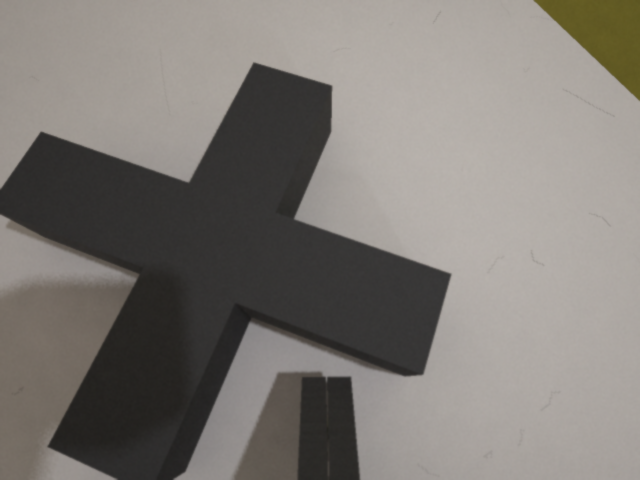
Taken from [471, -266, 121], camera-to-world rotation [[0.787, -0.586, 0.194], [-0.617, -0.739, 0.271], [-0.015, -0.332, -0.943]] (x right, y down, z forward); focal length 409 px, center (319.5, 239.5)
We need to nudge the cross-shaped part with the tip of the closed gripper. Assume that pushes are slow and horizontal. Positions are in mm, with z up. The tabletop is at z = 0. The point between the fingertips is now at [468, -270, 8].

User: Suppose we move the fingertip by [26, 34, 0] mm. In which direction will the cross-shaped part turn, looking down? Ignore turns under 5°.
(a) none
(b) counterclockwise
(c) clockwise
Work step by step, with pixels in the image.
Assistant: The push goes from [327, 404] to [323, 247].
In the image, it goes mostly up.
The center of mass is at [221, 253]. Projected to the push's height, it's at [224, 257].
The push's line passes right of the center of mass.
Pushing up, right of the center of mass, turns it counterclockwise.
Answer: b
